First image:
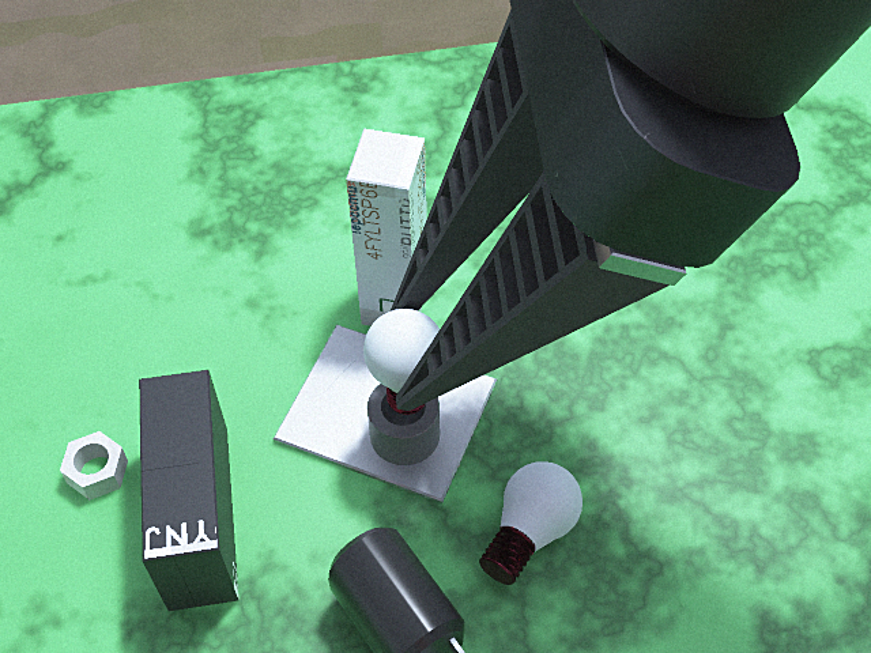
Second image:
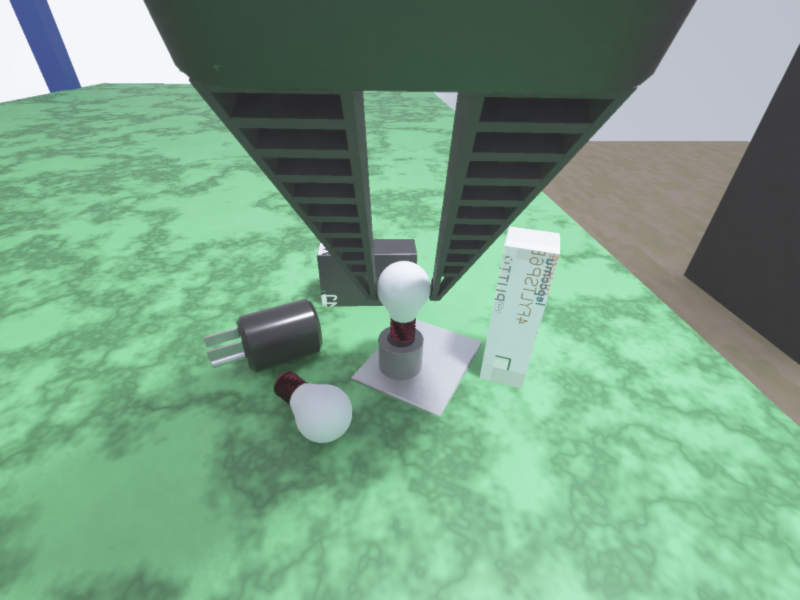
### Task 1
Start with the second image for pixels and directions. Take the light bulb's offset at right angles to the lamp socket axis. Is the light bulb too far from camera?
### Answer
No
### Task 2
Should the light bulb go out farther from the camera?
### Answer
Yes
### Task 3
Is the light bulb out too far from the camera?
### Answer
No
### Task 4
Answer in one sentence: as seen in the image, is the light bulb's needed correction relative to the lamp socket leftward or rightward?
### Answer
Its needed correction is leftward.
